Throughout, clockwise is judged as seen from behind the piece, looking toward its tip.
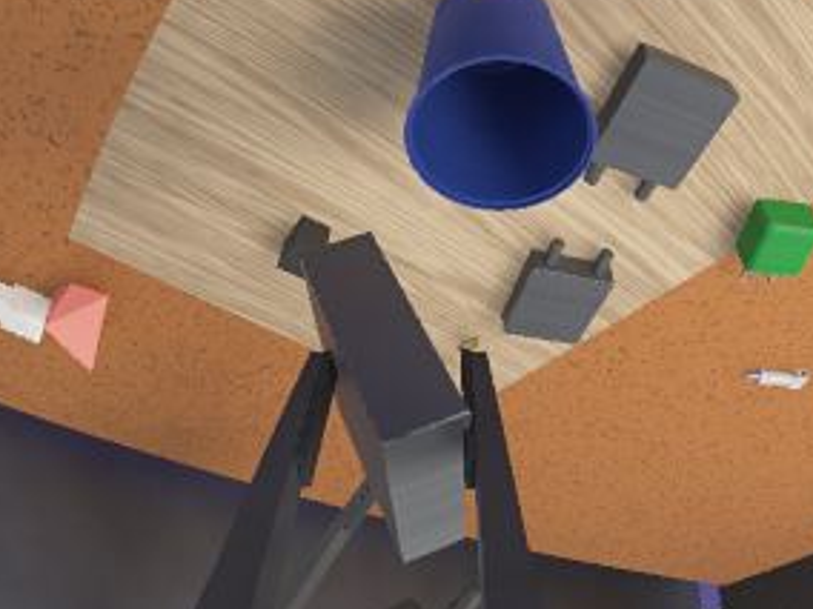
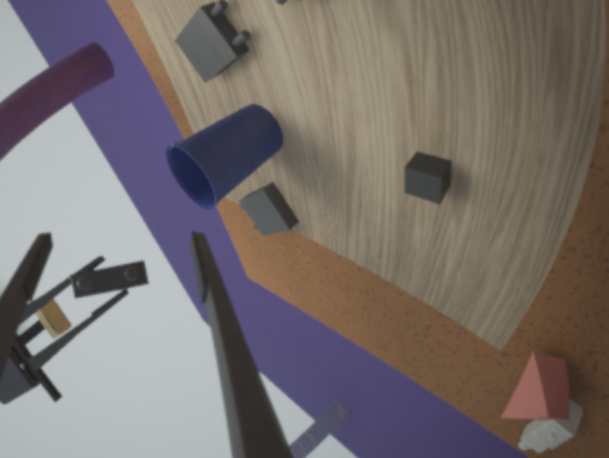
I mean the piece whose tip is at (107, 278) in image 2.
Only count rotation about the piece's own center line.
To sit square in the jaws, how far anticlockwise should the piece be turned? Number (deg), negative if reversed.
-24.1
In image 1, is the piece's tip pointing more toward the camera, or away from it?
away
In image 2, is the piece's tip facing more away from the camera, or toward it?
toward
